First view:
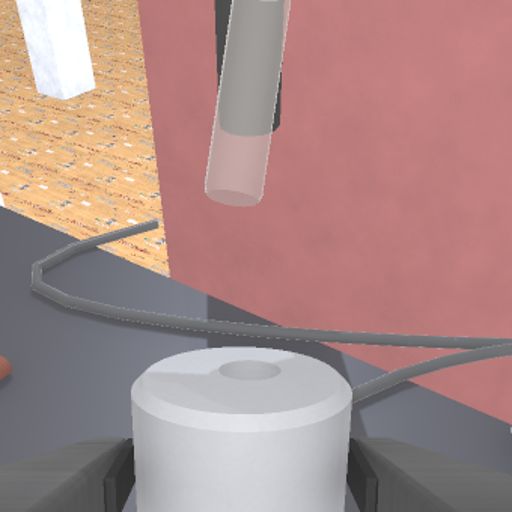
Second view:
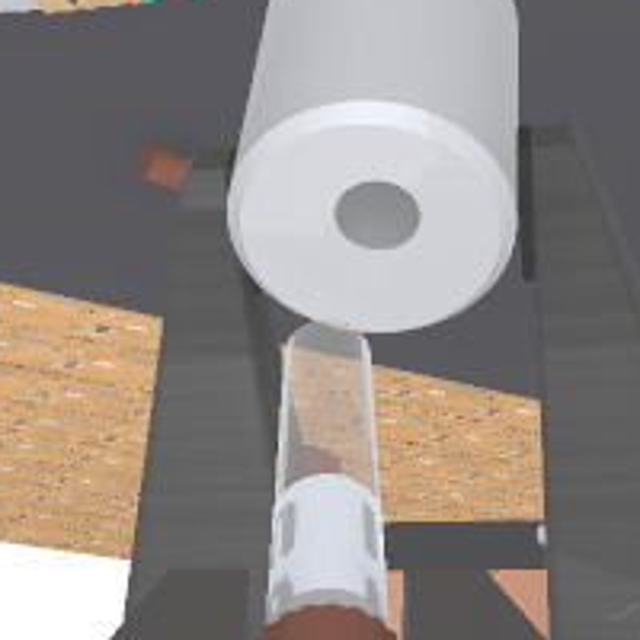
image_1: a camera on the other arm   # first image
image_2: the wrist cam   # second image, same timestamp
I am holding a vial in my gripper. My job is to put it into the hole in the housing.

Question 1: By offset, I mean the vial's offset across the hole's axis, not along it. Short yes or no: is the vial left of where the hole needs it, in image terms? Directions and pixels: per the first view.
Yes

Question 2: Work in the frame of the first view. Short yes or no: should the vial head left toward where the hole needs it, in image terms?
No

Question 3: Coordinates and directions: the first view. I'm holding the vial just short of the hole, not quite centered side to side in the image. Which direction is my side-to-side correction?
Rightward.

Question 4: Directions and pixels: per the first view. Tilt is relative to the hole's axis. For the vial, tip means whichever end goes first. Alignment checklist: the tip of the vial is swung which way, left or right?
left

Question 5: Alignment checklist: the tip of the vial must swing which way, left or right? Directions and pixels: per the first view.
right

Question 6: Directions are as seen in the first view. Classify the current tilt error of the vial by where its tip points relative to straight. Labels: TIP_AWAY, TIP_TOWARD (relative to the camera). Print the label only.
TIP_TOWARD

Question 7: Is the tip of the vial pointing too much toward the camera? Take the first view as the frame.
Yes

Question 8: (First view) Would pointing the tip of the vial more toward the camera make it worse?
Yes

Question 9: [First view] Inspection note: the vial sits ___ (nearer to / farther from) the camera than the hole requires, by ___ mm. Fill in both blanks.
Farther from, 3.1 mm
